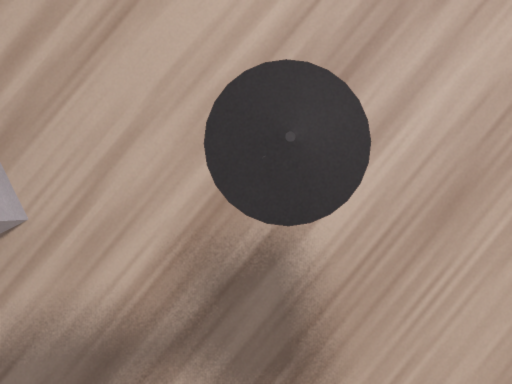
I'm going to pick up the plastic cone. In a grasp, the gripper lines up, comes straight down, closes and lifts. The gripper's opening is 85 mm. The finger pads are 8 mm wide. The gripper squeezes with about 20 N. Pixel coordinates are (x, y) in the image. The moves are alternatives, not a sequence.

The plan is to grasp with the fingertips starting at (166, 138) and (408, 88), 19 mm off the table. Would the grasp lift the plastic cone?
No.

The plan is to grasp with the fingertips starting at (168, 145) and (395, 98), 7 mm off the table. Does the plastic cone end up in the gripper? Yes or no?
No
